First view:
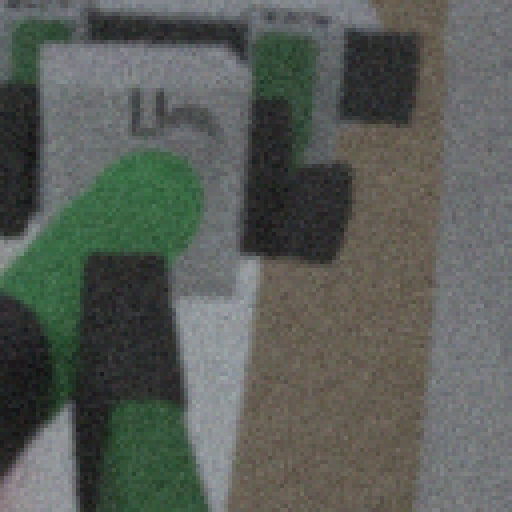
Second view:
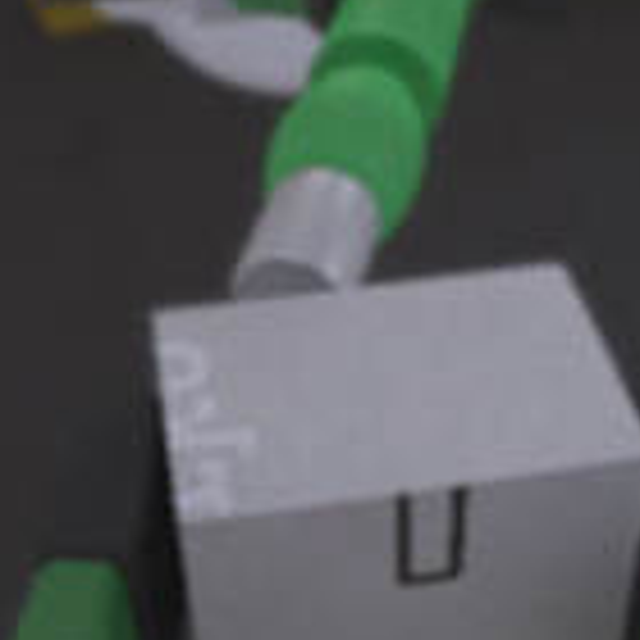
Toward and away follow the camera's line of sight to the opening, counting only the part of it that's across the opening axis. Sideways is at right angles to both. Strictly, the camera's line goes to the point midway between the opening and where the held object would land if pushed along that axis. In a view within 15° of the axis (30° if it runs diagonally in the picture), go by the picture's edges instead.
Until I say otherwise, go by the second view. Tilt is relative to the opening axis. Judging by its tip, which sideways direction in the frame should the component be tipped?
Right

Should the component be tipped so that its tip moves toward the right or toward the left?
Its tip should move toward the right.

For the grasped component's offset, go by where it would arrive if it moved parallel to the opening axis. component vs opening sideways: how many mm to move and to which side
1.3 mm, left
